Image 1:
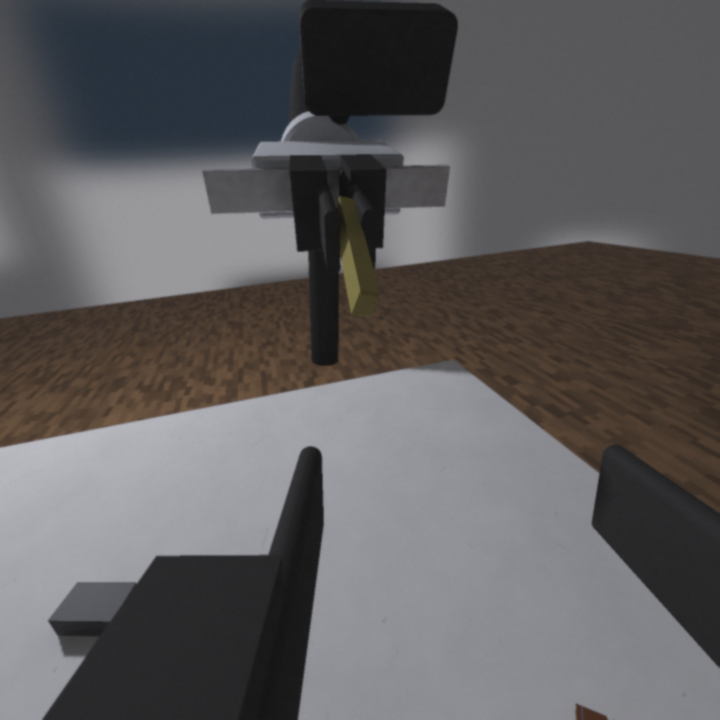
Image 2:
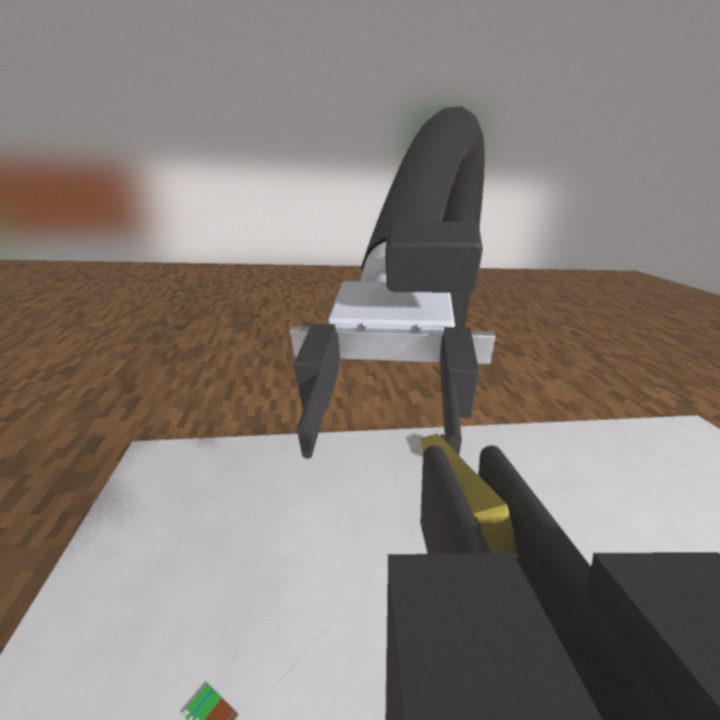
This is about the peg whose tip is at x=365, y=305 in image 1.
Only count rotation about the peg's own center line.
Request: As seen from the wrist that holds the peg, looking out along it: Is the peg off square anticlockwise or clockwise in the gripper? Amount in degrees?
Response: 15 degrees anticlockwise
